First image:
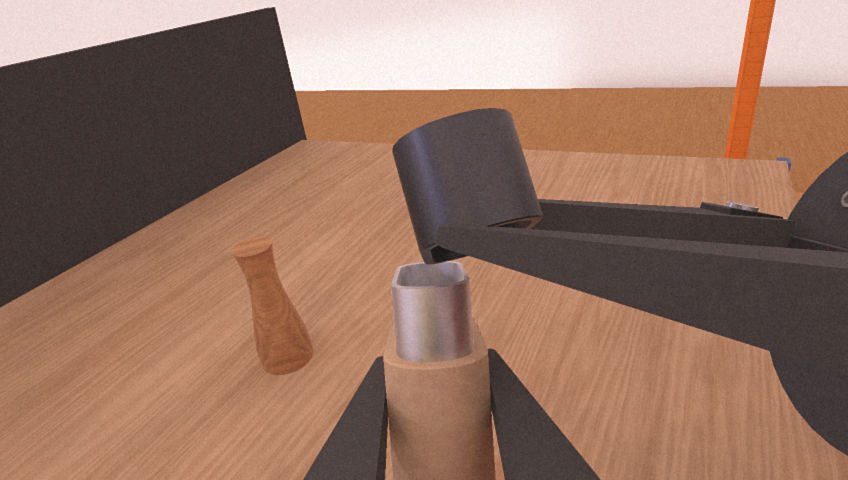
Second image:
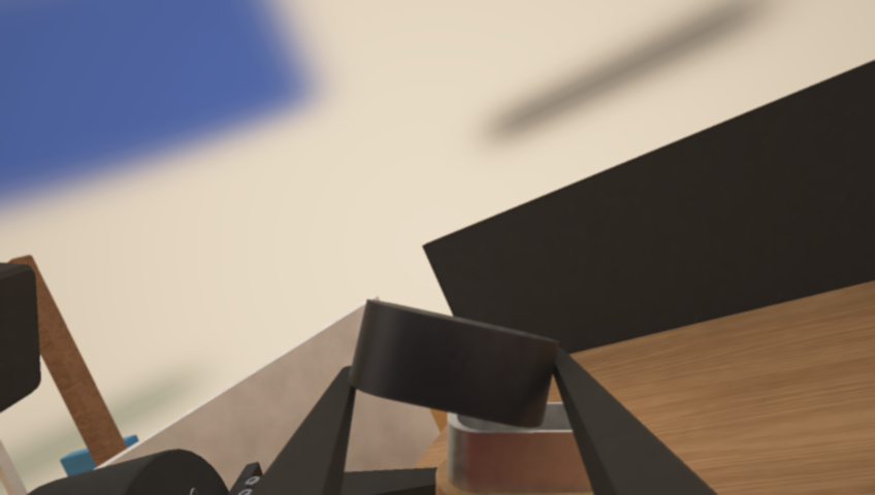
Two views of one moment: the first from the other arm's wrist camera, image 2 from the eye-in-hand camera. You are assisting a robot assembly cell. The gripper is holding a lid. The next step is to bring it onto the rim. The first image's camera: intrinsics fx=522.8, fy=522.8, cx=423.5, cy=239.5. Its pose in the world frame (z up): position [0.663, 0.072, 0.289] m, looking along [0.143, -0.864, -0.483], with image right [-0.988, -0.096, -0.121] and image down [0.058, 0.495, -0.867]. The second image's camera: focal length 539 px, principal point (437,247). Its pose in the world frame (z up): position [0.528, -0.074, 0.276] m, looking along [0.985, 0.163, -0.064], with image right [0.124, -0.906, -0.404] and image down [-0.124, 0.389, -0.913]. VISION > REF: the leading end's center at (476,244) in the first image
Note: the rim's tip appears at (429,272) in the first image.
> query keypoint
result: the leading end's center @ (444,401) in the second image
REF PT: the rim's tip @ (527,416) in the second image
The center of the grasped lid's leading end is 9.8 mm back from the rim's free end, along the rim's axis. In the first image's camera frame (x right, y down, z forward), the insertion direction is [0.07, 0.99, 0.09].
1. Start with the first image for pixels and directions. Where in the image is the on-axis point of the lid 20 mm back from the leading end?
(453,165)
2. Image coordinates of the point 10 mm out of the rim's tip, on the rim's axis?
(427,237)
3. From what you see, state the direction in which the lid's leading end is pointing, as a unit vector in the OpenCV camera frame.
[0.26, 0.96, -0.13]
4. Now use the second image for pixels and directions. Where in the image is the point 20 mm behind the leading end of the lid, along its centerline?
(460,329)
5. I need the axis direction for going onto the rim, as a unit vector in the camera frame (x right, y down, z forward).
[0.00, 0.99, 0.12]
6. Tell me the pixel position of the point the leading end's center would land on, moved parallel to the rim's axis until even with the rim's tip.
(444,435)
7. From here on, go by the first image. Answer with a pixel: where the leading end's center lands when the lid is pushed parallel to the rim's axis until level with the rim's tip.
(479,285)
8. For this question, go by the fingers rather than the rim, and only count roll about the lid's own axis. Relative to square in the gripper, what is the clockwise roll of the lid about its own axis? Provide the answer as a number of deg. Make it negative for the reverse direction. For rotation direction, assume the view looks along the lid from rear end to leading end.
-3
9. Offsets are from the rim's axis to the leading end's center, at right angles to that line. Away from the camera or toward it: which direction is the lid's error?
Toward the camera.
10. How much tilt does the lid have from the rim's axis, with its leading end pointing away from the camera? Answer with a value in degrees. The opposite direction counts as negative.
-12
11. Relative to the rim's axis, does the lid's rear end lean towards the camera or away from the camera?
Away
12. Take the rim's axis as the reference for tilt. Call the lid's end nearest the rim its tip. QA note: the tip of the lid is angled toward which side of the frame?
Right
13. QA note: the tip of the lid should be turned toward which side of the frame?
Left
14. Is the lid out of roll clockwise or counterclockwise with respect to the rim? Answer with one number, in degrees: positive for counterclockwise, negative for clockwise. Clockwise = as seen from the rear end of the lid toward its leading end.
0
